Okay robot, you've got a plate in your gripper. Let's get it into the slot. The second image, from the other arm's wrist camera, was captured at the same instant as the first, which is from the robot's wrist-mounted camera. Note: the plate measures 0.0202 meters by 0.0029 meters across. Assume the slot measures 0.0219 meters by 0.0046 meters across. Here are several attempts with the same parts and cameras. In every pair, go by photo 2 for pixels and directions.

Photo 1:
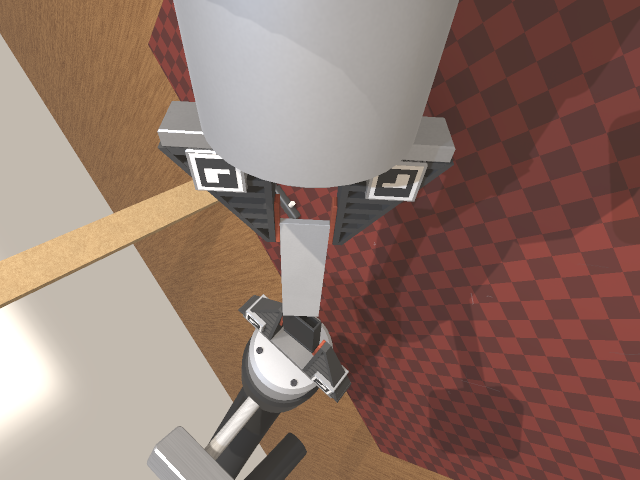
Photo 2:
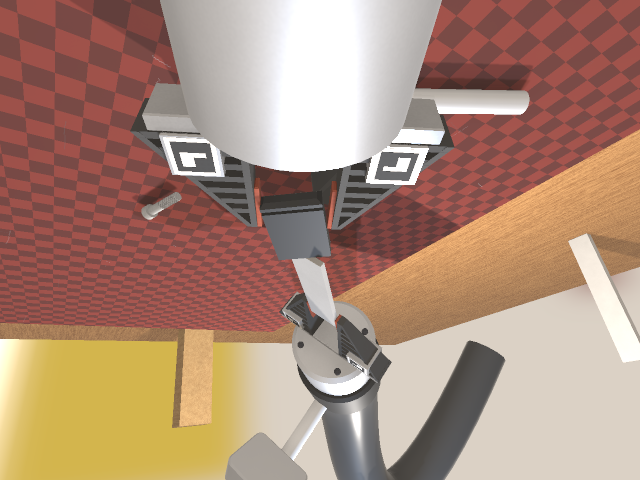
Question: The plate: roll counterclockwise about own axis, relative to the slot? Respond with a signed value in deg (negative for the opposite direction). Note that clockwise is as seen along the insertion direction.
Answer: 38
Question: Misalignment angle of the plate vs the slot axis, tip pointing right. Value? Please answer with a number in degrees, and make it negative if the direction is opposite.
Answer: -1
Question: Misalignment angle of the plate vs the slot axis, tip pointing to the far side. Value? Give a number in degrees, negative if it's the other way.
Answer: -2
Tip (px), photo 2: (305, 254)
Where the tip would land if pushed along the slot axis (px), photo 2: (304, 253)
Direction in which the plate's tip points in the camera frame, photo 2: [-0.13, -0.55, -0.83]

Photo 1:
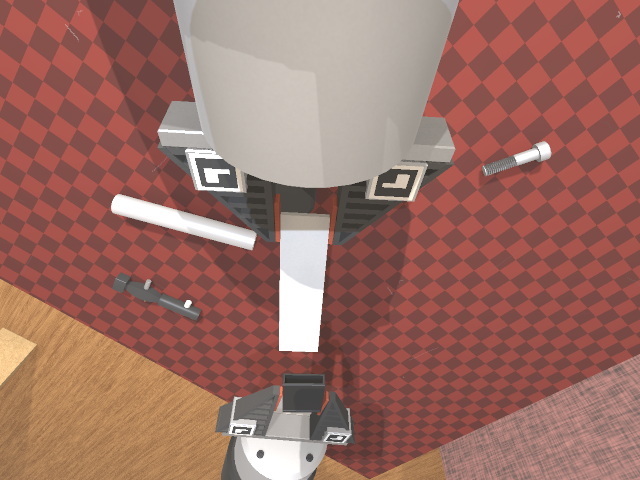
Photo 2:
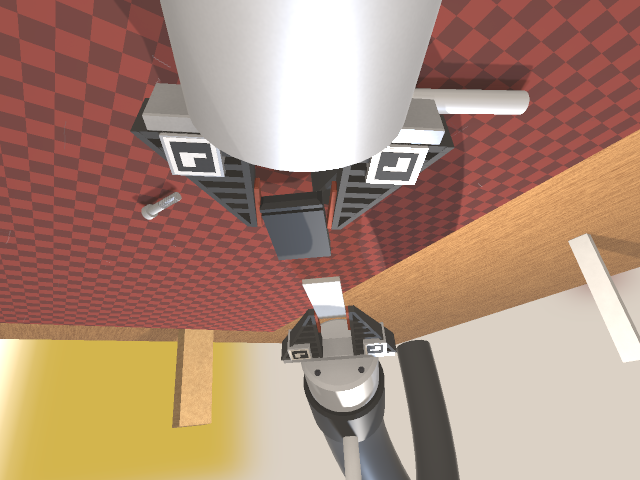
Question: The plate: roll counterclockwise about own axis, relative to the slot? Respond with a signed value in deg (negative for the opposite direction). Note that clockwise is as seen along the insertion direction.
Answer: -1
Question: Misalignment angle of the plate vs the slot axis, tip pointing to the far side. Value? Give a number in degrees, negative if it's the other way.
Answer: -10
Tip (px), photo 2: (320, 280)
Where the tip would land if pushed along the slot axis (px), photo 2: (313, 249)
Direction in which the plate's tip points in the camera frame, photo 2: [-0.11, -0.43, -0.90]

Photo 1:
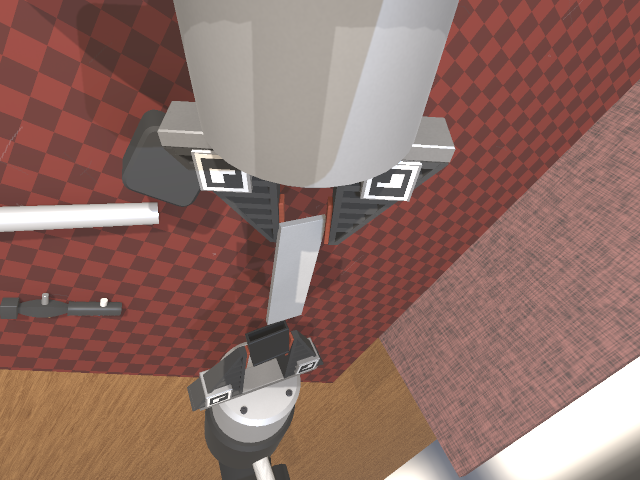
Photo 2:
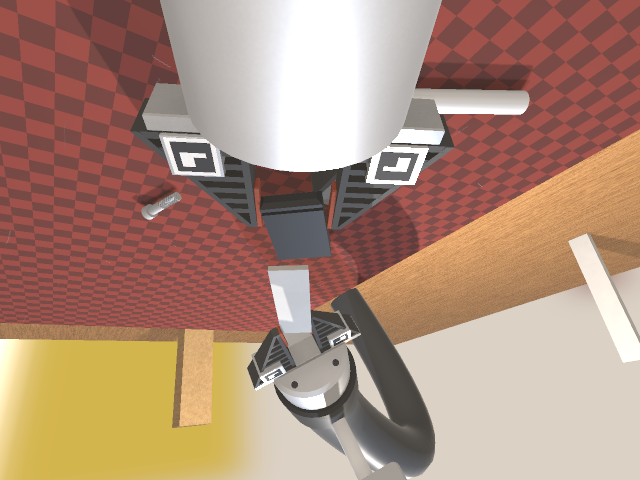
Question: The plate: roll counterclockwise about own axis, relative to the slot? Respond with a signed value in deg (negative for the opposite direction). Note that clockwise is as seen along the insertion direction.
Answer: -1
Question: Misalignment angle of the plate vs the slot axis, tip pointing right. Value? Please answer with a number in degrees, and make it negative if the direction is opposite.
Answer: 7
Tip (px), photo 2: (288, 267)
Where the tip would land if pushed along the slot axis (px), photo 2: (283, 255)
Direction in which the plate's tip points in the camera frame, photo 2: [0.00, -0.59, -0.81]

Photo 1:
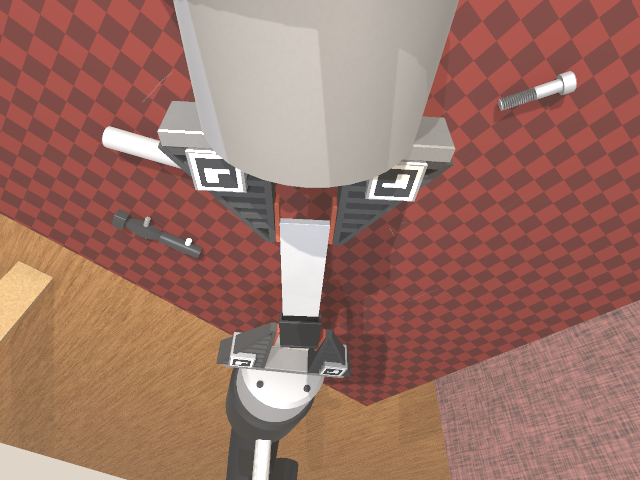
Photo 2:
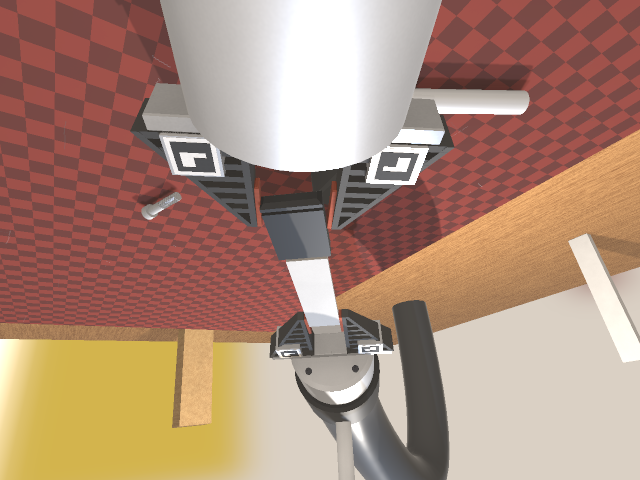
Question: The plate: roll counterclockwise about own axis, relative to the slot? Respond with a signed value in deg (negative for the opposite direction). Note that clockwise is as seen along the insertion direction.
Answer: 0
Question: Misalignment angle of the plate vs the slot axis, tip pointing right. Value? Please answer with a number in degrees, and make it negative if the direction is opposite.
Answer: 0
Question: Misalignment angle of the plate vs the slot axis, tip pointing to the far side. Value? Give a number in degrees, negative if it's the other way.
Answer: 0
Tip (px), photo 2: (306, 257)
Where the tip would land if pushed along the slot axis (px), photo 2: (305, 252)
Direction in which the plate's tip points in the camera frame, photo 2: [-0.12, -0.58, -0.80]

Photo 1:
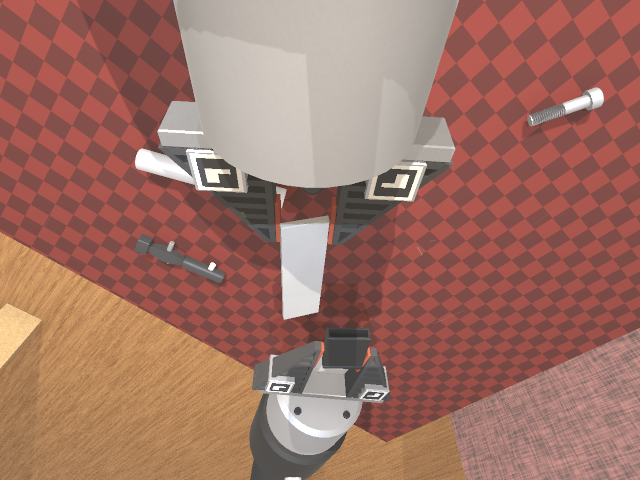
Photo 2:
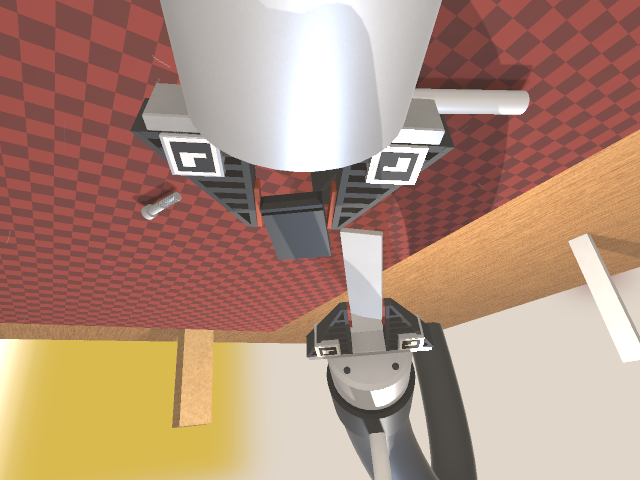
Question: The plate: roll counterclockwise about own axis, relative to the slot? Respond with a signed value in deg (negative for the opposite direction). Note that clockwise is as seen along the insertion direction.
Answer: 15
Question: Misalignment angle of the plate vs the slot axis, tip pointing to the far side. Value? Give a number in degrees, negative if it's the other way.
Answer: 6
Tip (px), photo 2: (360, 231)
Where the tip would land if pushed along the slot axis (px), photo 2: (360, 229)
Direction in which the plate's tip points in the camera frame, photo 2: [-0.13, -0.66, -0.74]
